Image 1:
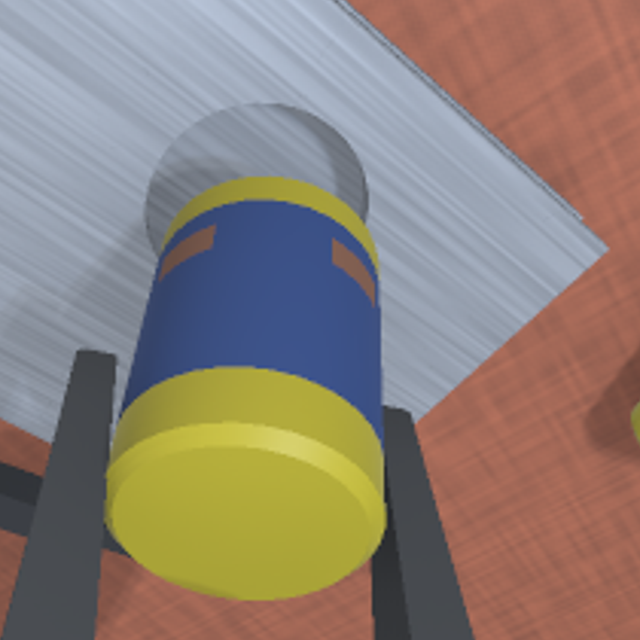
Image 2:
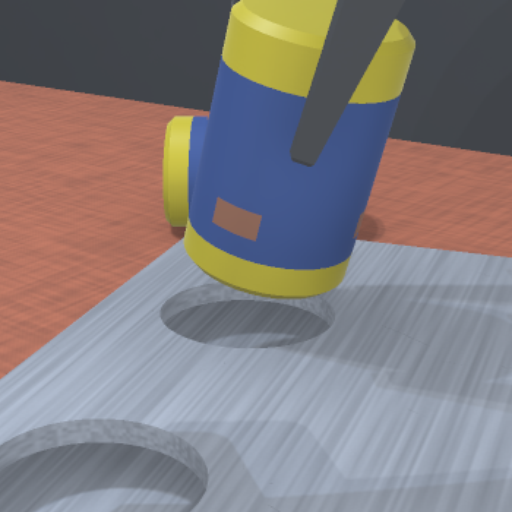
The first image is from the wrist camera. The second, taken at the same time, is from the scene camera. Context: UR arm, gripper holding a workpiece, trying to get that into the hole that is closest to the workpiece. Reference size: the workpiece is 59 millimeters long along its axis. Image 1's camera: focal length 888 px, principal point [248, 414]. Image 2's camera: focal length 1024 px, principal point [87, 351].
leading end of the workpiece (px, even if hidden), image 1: [269, 265]
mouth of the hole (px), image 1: [257, 214]
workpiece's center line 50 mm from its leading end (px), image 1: [245, 480]
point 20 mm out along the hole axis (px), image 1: [268, 266]
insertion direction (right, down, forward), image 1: [-0.09, -0.62, 0.78]
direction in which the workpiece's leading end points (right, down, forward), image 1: [0.08, -0.73, 0.68]
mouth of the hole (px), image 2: [246, 312]
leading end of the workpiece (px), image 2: [262, 261]
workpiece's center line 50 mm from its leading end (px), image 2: [314, 56]
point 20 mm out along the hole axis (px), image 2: [248, 233]
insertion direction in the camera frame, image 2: [0.04, 0.91, 0.42]
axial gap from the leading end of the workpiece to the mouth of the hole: 12.2 mm
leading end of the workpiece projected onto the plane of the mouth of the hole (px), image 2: [260, 308]
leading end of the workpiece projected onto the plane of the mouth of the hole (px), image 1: [262, 234]
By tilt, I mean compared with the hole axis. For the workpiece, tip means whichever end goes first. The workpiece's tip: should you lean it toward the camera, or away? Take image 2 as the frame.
toward
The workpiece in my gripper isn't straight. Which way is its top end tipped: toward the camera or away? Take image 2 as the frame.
Toward the camera.
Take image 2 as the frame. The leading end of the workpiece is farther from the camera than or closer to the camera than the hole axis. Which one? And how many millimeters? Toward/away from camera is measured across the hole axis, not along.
farther, 2.3 mm
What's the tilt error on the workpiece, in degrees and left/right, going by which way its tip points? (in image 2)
11° left
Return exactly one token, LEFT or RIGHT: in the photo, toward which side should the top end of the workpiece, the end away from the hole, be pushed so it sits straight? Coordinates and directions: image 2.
LEFT
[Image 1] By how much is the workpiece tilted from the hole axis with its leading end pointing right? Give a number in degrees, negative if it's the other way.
11
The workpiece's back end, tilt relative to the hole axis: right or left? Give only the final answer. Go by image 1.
left
